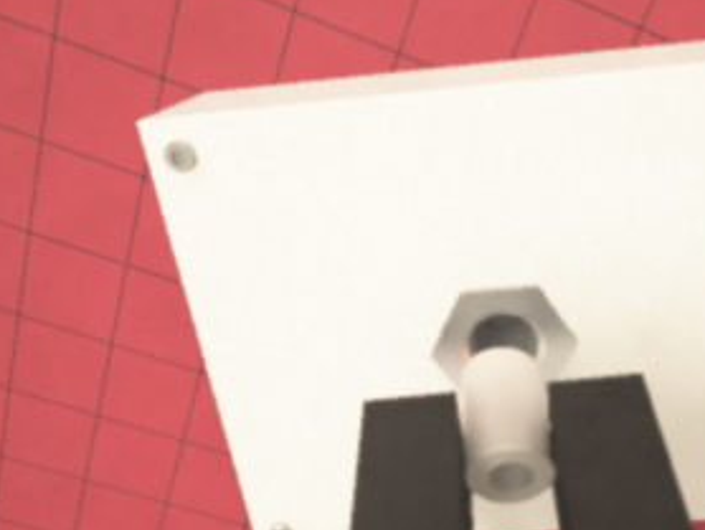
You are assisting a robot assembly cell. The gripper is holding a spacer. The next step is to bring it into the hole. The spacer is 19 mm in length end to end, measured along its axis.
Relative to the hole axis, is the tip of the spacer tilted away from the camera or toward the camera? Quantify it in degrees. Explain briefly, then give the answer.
Tip at (500, 377)
10 mm back along its center line: (505, 426)
If it were straight, that would be at (504, 412)
The difference has a component of 14.7 px away from the camera
At about 6.04 px/mm, that's 14.7 / 6.04 = 2.4 mm
Its back end leans asin(2.4 / 10) = 14° that way, so its tip points toward the camera
Answer: toward, 14°
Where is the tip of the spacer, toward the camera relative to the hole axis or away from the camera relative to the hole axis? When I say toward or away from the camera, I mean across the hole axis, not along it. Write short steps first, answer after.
Tip at (500, 377), hole at (503, 349)
Gap along the axis ≈ 13.7 mm
Pushed straight in, it lands at (495, 337)
Its miss has a component of 12.3 px toward the camera
Scale that way ≈ 5.27 px/mm
Offset = 12.3 / 5.27 = 2.3 mm
Answer: toward
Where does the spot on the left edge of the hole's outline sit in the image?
(468, 353)
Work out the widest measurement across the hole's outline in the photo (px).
72 px
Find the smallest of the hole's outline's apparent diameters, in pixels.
63 px
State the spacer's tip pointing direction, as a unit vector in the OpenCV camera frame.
[-0.03, -0.64, 0.76]
